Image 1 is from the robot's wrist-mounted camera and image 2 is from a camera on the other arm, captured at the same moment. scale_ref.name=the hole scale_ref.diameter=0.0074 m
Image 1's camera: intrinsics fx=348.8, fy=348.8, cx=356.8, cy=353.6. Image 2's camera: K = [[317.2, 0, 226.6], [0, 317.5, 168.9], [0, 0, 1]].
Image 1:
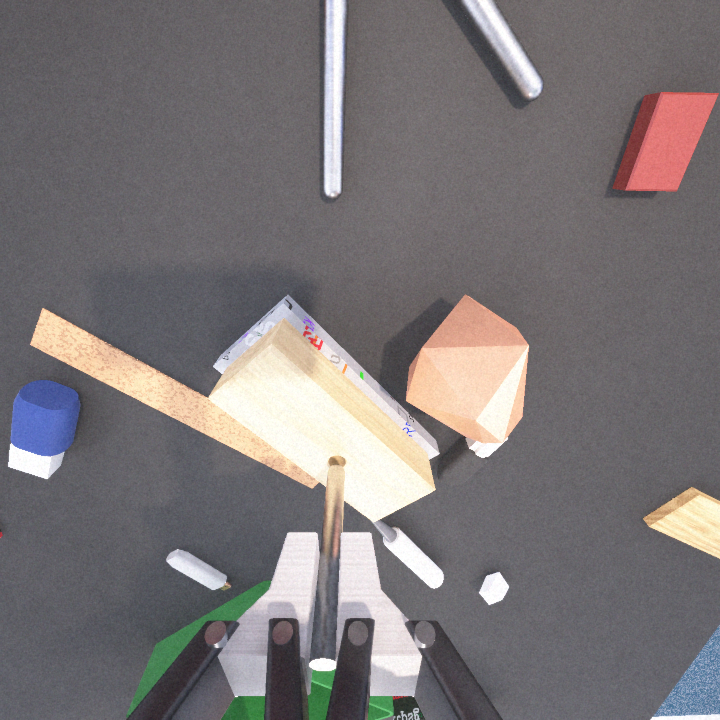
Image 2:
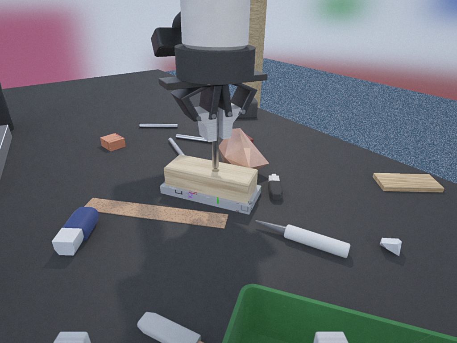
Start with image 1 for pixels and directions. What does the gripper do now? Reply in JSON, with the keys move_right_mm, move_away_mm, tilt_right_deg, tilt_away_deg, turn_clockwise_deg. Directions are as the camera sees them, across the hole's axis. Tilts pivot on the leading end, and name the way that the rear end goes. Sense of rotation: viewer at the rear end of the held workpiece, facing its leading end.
{"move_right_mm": 0.0, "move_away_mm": 0.0, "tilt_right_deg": -1, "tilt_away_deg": 1, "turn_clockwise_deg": 0}

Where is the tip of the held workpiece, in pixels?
[336, 466]

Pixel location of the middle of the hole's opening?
[337, 463]

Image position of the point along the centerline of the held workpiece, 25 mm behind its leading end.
[332, 523]

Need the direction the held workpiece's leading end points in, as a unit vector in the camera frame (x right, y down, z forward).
[0.00, -0.48, 0.87]

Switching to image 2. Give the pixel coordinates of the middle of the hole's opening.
[215, 170]

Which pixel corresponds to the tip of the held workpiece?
[215, 168]

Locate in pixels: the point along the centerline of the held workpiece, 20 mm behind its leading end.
[215, 151]

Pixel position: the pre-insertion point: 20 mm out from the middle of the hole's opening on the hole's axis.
[215, 153]

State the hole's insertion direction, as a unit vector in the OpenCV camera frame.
[-0.02, 0.87, 0.49]

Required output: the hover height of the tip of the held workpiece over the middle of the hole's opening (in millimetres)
1.8

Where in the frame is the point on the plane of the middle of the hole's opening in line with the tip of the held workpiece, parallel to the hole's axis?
[215, 170]

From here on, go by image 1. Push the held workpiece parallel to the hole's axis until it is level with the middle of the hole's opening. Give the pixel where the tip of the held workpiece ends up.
[337, 463]
